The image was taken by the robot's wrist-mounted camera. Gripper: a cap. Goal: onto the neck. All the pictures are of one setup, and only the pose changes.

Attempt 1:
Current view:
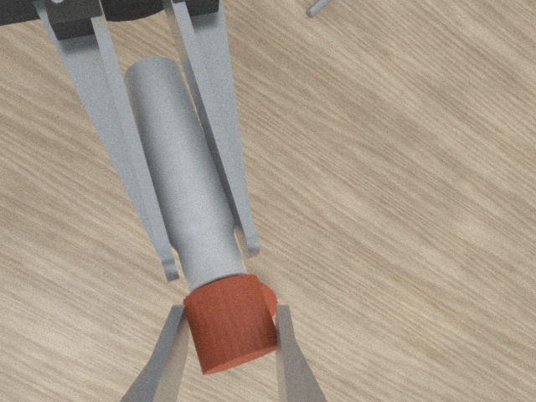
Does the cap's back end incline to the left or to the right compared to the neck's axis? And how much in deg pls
0 degrees

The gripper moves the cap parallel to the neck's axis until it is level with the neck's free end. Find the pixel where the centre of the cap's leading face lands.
(219, 286)

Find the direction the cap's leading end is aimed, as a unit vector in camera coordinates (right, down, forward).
[-0.34, -0.86, 0.37]

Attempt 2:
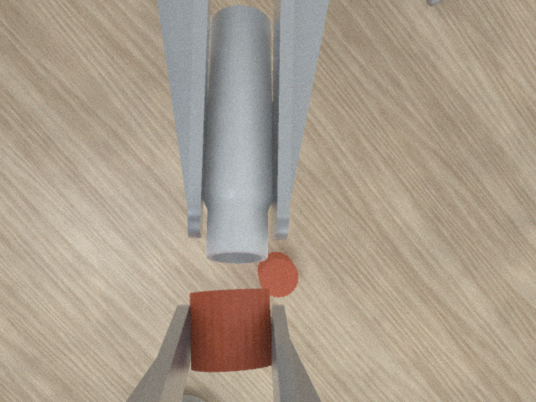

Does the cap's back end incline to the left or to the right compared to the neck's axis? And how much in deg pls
right, 3 degrees

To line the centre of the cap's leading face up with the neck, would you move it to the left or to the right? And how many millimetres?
right, 2.0 mm

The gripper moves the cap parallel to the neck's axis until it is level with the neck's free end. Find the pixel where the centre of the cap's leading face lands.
(230, 261)

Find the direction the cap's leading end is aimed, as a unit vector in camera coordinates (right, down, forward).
[-0.06, -0.97, 0.23]

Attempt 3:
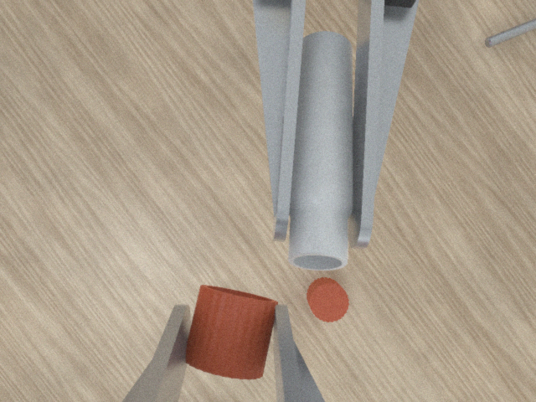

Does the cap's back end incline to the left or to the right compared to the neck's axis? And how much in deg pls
left, 8 degrees

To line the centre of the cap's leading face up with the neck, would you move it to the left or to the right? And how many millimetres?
right, 24.4 mm

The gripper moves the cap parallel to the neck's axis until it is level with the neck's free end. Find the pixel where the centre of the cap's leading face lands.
(243, 255)

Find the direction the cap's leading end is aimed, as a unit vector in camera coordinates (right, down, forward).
[0.21, -0.97, 0.14]

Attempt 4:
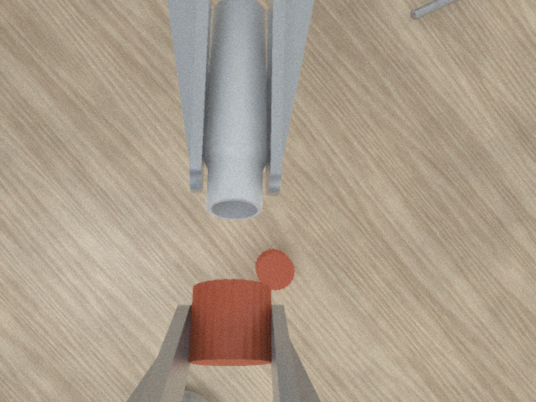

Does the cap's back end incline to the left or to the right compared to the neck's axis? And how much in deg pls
0 degrees

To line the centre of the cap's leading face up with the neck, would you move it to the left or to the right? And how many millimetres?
0.0 mm

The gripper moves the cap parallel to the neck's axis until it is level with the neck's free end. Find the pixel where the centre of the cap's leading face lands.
(234, 210)

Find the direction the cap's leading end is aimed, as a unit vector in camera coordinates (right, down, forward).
[-0.01, -0.91, 0.40]
